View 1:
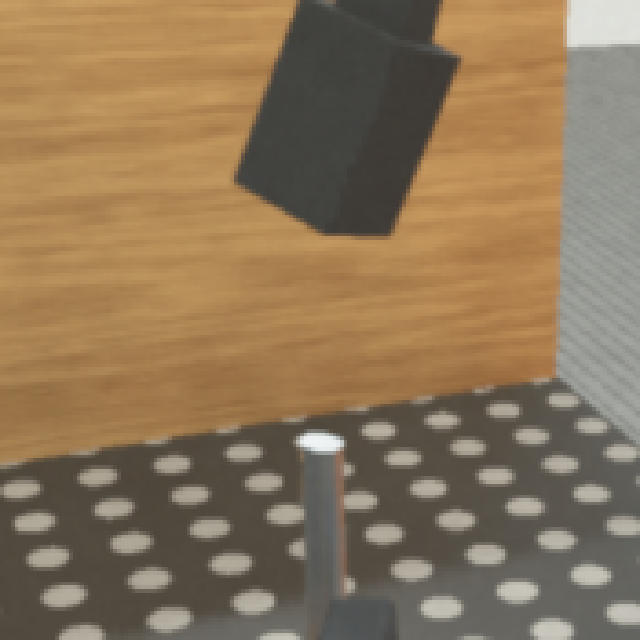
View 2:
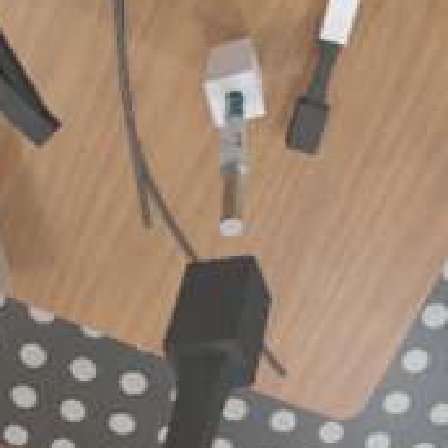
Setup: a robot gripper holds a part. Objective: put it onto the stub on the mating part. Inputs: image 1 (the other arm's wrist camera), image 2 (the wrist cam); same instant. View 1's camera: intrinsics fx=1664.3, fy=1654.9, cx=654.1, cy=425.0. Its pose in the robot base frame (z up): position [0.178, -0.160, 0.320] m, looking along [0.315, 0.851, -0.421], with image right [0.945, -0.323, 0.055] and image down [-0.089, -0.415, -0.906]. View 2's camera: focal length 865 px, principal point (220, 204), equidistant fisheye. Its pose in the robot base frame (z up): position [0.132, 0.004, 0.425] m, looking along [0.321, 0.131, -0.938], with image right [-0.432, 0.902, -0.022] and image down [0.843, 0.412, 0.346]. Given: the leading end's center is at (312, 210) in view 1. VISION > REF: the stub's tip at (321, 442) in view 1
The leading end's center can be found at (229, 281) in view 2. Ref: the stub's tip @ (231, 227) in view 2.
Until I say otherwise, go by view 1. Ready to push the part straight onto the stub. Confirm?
Not yet. Tilt the part's rear end 21° left and 3° to the near side, pivoting on its leading end. Then guide it straight on.
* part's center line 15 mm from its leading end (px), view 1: (355, 97)
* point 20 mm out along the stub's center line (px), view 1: (316, 299)
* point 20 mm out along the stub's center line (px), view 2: (230, 260)
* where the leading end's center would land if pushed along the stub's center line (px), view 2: (231, 226)
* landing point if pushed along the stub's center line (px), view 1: (320, 442)
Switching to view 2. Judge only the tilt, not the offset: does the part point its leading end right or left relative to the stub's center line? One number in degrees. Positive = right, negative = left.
9
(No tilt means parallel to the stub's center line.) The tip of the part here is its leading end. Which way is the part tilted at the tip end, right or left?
Right
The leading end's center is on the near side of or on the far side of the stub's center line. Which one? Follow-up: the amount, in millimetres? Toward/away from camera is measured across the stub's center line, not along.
0.2 mm to the near side
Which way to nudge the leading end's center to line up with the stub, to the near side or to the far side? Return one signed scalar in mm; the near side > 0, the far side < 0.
-0.2
